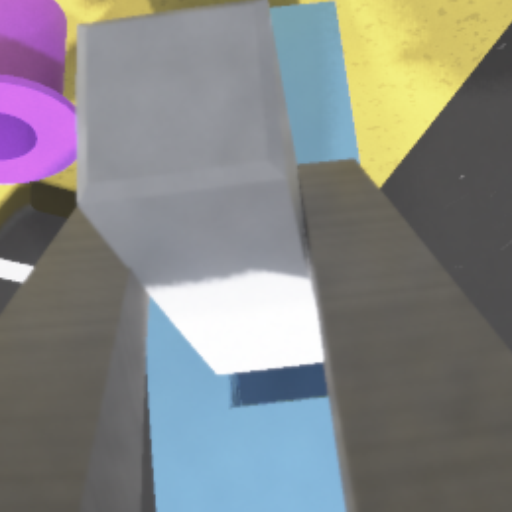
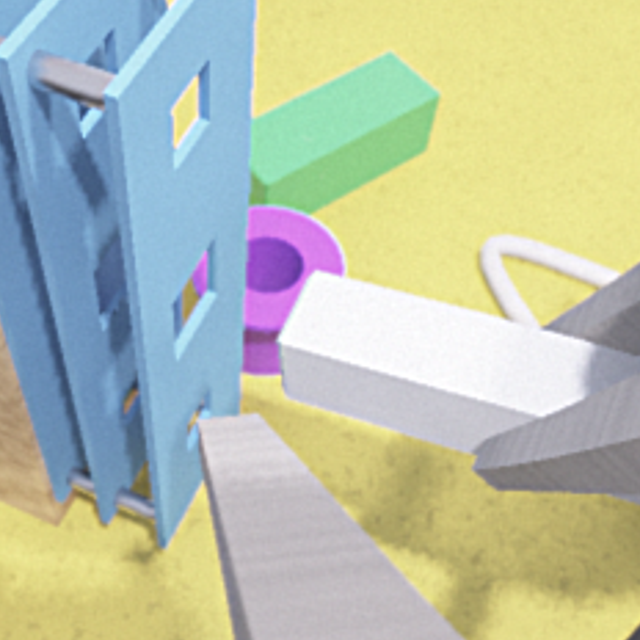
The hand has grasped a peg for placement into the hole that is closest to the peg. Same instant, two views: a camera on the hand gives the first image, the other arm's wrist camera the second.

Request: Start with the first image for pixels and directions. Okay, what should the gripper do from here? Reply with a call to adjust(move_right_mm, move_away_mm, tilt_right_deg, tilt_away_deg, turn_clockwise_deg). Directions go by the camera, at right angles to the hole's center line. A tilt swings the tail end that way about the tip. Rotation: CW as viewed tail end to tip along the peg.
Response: adjust(0.0, 0.8, 3, 7, 0)
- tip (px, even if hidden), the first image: [267, 316]
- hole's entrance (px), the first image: [276, 353]
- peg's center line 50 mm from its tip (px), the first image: [216, 199]
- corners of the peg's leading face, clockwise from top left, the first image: [217, 277], [308, 266], [319, 356], [225, 367]
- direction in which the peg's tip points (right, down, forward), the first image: [-0.01, 0.40, 0.92]
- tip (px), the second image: [294, 334]
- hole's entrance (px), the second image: [196, 298]
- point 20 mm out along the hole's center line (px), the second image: [296, 337]
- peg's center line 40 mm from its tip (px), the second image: [516, 396]
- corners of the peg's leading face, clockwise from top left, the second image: [307, 279], [310, 329], [282, 387], [277, 339]
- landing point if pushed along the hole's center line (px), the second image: [196, 296]
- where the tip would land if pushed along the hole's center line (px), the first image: [277, 357]

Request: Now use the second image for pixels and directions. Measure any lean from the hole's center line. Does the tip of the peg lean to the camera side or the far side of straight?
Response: It leans to the far side, by 5°.

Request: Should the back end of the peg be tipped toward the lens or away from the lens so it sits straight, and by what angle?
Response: Away from the lens, 5°
